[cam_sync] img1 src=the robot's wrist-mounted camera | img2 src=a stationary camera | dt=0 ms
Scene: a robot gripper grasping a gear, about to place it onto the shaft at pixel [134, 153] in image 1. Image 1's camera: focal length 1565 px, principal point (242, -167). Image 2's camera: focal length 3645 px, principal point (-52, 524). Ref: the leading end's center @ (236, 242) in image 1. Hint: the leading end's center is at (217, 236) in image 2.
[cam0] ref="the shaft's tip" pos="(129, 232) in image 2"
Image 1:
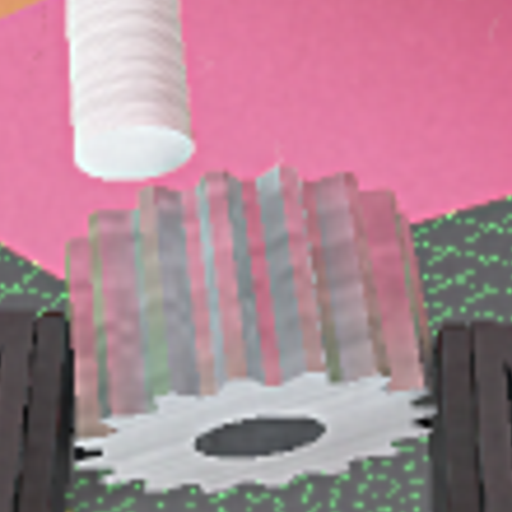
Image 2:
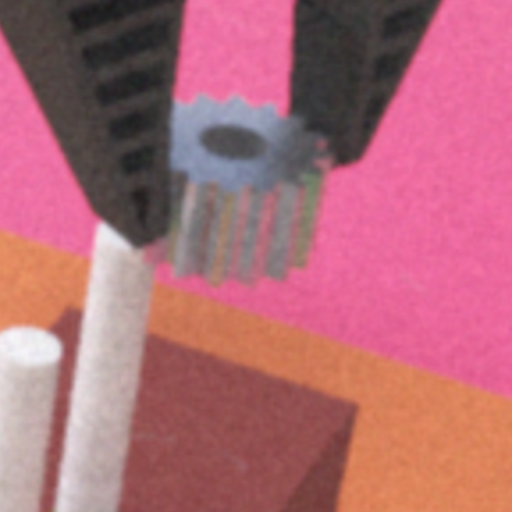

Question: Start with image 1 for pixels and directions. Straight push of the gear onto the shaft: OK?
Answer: Not yet. Shift the gear 6.0 mm left and 8.8 mm toward the camera. Then push it straight on.
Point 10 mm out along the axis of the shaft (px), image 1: (146, 308)
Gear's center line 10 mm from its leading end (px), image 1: (254, 393)
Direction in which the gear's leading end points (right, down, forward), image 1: [-0.11, -0.79, 0.60]
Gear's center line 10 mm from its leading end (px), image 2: (230, 162)
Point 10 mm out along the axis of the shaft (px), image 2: (140, 159)
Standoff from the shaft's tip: 2.9 mm
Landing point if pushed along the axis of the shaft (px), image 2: (214, 257)
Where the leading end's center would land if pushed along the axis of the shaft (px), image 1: (231, 201)
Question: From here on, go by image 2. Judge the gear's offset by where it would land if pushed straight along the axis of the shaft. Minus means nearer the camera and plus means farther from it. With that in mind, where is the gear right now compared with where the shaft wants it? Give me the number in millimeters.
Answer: -2.7 mm
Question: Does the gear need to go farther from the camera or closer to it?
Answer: Farther from the camera, by 2.7 mm.
